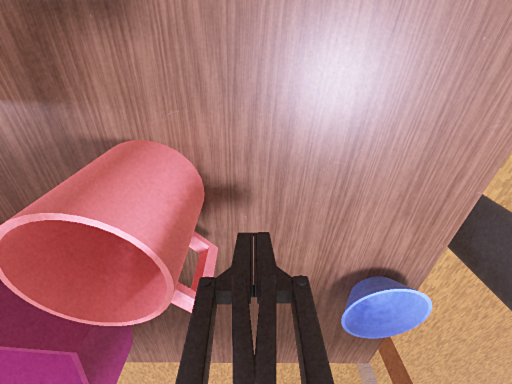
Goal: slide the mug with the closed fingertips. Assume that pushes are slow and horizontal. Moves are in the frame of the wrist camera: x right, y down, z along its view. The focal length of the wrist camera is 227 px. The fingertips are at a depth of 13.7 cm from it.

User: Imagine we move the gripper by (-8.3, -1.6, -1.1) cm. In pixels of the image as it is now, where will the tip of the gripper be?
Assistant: (103, 214)

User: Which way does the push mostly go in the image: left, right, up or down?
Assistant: left

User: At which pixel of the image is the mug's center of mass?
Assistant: (140, 222)

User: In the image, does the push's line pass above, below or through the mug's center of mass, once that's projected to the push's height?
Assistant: Above it

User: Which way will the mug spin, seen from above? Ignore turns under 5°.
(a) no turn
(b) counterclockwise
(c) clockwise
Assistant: b
